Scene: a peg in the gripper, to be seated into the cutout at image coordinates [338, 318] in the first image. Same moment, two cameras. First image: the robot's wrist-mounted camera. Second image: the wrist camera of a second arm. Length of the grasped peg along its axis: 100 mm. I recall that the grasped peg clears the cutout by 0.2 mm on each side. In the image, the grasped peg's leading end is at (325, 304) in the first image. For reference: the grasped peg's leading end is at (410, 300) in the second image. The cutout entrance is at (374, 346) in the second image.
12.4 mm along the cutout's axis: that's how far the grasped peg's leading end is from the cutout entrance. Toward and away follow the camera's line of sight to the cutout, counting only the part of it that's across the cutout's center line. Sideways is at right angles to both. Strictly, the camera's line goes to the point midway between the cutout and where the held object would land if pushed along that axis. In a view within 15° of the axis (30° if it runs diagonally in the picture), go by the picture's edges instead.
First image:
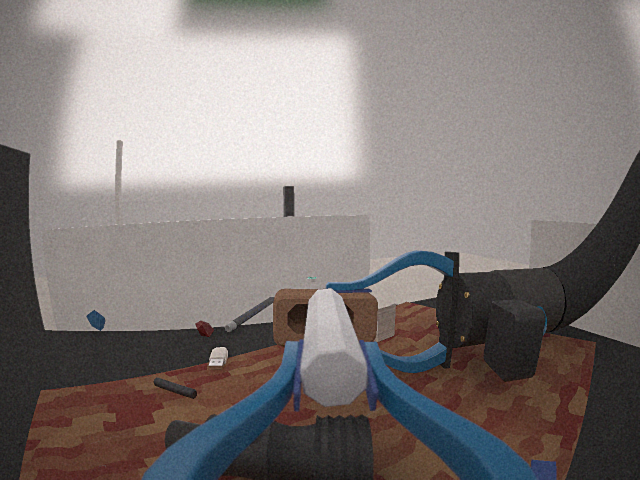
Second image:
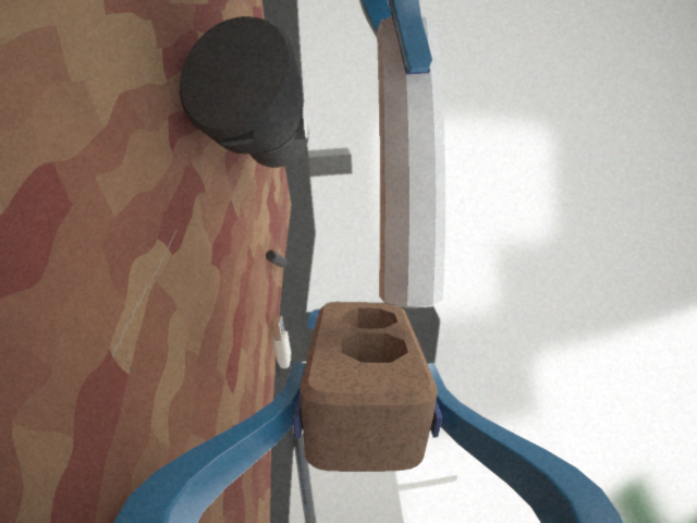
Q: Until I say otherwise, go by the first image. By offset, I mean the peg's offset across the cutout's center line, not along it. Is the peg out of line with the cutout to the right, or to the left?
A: left
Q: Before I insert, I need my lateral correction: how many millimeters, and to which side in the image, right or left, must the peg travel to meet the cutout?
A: 2.6 mm, right
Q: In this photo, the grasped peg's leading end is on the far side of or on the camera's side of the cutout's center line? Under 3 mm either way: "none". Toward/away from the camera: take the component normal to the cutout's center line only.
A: Camera's side
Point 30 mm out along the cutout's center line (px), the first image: (347, 331)
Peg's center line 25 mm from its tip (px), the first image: (327, 315)
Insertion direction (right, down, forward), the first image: [-0.10, -0.01, 0.99]
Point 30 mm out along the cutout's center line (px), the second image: (378, 255)
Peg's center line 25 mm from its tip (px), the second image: (412, 227)
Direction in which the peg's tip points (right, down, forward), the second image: [0.00, 0.99, 0.13]
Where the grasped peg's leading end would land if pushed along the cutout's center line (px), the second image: (407, 332)
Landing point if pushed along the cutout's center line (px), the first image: (323, 300)
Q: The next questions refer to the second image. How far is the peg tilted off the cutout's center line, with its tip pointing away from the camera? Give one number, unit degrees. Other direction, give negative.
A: -5.1
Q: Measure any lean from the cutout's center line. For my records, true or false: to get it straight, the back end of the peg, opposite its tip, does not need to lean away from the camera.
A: True
